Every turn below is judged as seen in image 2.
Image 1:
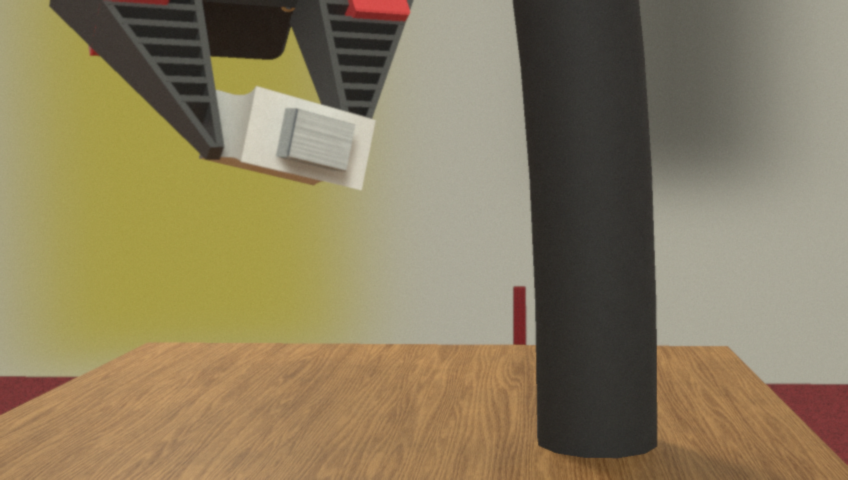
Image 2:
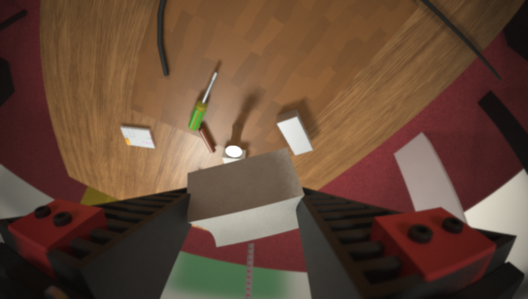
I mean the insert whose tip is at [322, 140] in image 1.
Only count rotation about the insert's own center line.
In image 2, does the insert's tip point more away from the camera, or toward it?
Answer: Away

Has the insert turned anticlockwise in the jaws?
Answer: Yes
